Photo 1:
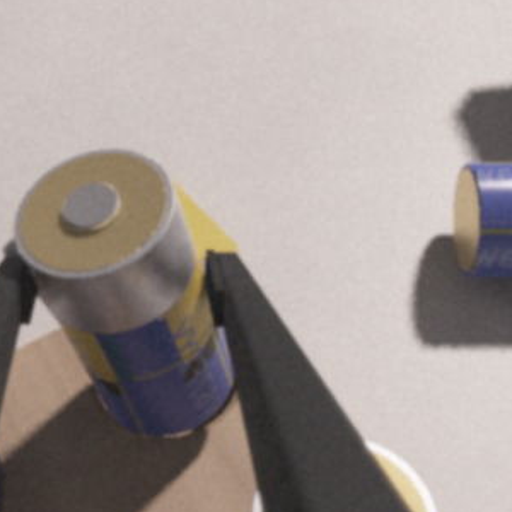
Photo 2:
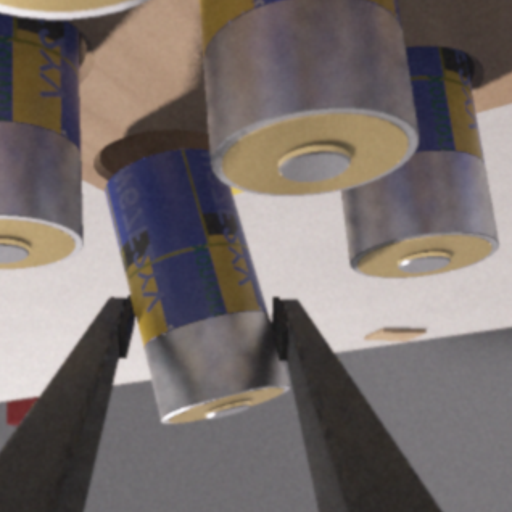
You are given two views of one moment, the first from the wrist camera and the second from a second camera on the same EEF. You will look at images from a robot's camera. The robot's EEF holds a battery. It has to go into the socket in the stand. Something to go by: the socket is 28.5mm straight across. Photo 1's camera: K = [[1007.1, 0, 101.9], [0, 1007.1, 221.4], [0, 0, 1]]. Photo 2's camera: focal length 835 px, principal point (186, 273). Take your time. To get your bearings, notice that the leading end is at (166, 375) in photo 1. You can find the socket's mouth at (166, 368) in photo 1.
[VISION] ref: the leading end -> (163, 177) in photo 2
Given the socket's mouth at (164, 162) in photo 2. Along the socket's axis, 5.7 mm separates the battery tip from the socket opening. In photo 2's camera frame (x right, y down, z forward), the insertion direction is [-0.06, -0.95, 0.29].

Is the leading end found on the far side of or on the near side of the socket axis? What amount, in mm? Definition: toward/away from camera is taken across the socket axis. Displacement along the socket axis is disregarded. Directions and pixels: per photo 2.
5.1 mm to the near side
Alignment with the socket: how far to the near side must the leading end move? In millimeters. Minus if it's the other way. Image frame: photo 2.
-5.1
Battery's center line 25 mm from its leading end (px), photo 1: (133, 301)
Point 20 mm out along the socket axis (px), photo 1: (162, 310)
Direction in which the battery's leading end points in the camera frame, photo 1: [0.28, 0.62, 0.73]
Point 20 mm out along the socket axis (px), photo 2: (169, 248)
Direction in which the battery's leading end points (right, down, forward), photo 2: [-0.25, -0.93, 0.28]
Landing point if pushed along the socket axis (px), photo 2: (162, 152)
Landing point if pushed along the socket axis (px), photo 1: (167, 391)
